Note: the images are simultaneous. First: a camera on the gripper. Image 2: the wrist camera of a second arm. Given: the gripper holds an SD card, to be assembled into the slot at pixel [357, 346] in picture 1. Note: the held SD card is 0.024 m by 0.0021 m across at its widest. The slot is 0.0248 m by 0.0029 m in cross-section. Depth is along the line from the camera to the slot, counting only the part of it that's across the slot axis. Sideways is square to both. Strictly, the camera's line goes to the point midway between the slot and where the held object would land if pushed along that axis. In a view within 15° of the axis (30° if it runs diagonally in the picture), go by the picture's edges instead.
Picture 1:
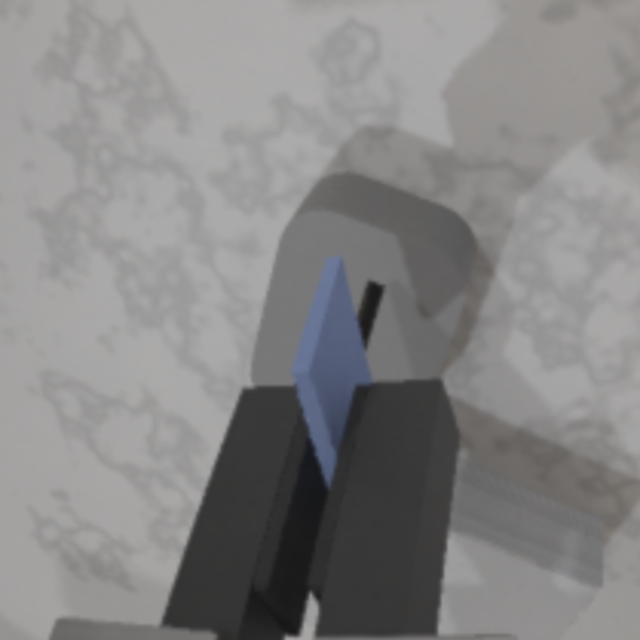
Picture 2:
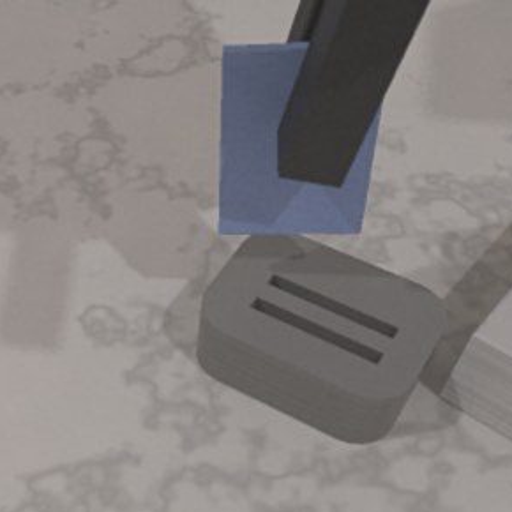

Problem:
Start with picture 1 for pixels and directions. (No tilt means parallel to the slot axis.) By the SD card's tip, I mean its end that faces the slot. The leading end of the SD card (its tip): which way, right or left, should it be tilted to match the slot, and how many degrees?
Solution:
Right, 5°

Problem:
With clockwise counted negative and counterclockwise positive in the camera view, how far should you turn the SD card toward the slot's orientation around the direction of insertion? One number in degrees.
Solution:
-28°

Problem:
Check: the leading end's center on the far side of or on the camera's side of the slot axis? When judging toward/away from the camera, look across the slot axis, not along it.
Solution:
camera's side

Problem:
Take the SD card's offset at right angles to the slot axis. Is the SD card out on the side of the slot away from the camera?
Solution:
No

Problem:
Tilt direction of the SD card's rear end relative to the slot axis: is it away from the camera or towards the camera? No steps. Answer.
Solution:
towards

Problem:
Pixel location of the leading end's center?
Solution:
(353, 335)

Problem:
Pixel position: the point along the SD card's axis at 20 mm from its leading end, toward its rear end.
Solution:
(339, 409)

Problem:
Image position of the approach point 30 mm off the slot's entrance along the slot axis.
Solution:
(308, 468)

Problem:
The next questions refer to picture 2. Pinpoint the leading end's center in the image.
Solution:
(288, 231)

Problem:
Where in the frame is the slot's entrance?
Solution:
(331, 305)

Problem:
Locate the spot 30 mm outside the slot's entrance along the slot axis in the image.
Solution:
(372, 173)

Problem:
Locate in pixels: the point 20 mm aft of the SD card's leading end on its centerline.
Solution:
(298, 122)

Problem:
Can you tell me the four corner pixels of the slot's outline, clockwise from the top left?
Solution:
(273, 273), (399, 328), (393, 339), (266, 283)

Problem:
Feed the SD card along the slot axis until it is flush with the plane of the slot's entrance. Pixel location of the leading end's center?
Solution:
(277, 282)

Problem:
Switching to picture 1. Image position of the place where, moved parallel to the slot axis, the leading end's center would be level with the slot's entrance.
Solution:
(373, 290)
